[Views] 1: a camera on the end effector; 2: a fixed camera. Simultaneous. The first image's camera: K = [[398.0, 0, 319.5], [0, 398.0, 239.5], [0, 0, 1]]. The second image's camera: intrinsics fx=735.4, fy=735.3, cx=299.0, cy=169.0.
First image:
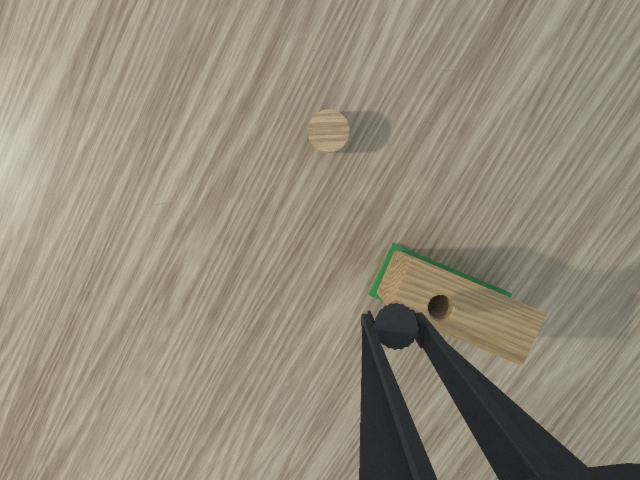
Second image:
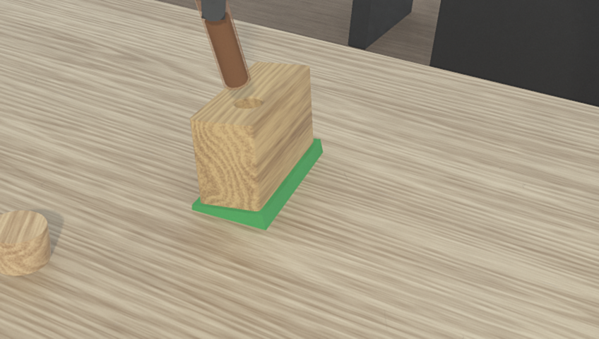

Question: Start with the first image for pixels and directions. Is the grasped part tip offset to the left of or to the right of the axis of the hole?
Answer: left
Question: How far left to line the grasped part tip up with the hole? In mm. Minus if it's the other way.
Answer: -31.5
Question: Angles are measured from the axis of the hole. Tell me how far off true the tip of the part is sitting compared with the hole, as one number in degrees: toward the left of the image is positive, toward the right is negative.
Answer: -12.1°
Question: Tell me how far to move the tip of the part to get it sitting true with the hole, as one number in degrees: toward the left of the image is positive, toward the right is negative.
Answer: 12.1°
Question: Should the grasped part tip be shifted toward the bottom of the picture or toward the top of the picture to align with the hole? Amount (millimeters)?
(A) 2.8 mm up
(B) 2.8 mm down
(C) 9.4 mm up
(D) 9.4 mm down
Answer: B
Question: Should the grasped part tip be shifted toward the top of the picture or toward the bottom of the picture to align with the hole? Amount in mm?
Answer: 2.8 mm down
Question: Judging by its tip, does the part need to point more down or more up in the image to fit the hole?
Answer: up
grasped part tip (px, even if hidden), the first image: (396, 313)
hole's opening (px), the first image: (440, 307)
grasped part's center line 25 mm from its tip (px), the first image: (396, 317)
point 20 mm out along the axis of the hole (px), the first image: (452, 316)
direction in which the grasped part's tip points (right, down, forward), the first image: [0.19, 0.10, 0.98]
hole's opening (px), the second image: (248, 102)
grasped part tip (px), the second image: (237, 82)
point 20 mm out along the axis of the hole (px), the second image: (245, 66)
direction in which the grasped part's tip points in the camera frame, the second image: [0.21, 0.74, 0.64]
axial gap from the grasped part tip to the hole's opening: 23.1 mm
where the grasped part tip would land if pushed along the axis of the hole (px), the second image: (241, 127)
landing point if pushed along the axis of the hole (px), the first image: (387, 303)
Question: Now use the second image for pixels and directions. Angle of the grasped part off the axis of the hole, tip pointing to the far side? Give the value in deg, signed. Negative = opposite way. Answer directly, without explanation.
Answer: 11.8
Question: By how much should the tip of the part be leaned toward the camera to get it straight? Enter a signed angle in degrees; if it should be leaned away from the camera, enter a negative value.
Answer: 11.8°
